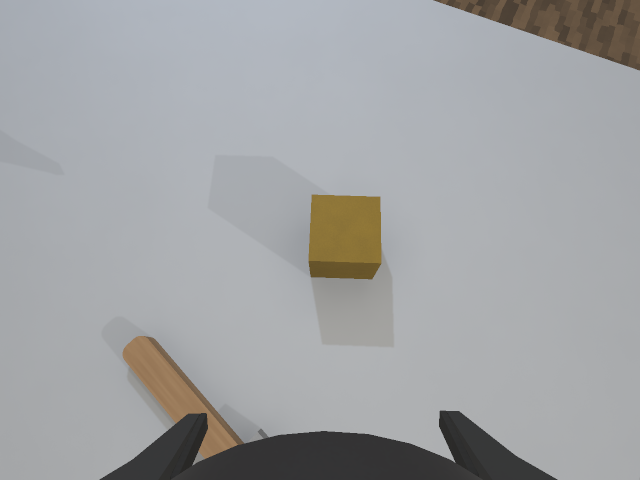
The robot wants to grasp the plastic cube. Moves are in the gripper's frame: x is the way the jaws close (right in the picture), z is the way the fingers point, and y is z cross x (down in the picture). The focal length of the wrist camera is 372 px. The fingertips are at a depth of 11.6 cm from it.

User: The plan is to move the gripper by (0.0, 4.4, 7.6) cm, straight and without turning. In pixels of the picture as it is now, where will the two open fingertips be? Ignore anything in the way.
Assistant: (255, 397) and (390, 395)

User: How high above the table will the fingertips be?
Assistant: 3.7 cm

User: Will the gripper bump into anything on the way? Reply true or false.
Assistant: false

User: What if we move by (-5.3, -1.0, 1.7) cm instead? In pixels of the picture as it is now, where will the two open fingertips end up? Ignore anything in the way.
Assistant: (69, 364) and (273, 361)

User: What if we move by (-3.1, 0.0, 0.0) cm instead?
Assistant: (107, 421) and (338, 418)

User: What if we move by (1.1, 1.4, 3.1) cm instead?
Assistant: (260, 398) and (440, 396)

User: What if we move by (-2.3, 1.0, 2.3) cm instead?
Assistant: (166, 403) and (357, 401)

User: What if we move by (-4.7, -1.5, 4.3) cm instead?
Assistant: (123, 319) and (296, 317)

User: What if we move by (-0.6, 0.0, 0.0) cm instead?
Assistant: (187, 420) and (418, 417)

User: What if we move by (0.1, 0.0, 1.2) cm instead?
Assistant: (219, 397) and (429, 395)
